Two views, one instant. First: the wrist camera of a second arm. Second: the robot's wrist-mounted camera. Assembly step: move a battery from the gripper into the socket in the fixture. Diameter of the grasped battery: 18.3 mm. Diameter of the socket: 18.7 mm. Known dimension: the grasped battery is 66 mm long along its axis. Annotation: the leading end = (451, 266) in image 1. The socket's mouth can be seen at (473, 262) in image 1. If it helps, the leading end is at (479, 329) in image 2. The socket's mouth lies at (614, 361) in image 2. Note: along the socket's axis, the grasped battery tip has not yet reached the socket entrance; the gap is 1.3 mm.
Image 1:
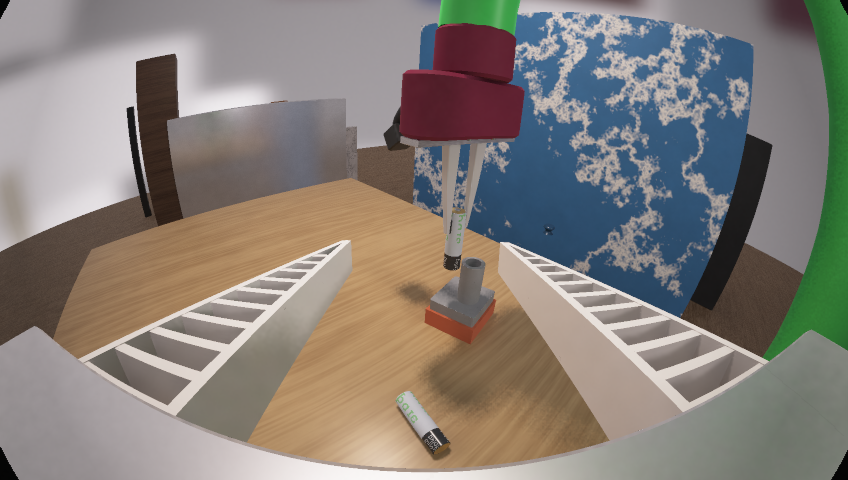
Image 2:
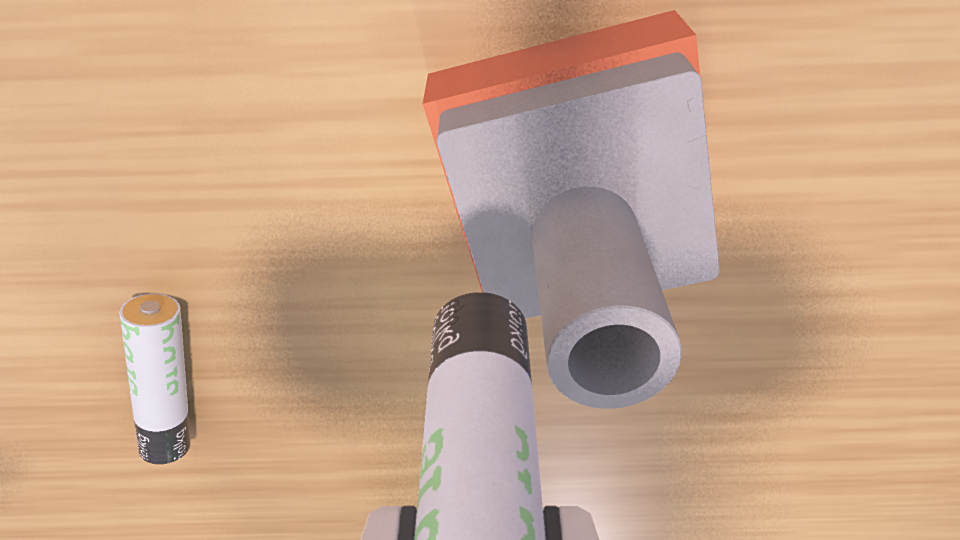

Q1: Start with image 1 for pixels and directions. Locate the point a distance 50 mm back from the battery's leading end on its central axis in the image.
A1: (456, 224)
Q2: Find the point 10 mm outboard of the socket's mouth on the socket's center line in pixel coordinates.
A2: (474, 255)
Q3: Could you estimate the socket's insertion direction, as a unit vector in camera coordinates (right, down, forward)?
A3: [-0.05, 0.90, 0.44]
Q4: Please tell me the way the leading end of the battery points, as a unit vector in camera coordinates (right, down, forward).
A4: [-0.05, 0.90, 0.44]
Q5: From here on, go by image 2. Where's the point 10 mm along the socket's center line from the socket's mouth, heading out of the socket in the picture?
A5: (622, 395)
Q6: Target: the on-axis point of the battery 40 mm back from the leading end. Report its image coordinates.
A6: (479, 495)
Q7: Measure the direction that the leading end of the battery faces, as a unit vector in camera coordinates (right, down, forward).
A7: [0.00, -0.55, 0.83]
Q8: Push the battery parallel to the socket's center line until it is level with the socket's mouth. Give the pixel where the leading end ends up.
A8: (479, 325)
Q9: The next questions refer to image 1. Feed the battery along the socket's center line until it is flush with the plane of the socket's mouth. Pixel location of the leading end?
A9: (451, 267)
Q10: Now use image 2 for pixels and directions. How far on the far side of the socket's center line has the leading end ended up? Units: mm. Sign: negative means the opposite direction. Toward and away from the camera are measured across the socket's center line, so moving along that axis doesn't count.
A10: -13.0
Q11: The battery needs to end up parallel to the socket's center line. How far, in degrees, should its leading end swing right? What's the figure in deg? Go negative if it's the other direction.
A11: 0
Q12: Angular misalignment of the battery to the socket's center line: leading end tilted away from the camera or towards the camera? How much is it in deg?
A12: 0 degrees
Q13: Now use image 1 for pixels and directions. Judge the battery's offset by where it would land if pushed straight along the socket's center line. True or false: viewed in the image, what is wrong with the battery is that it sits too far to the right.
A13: False
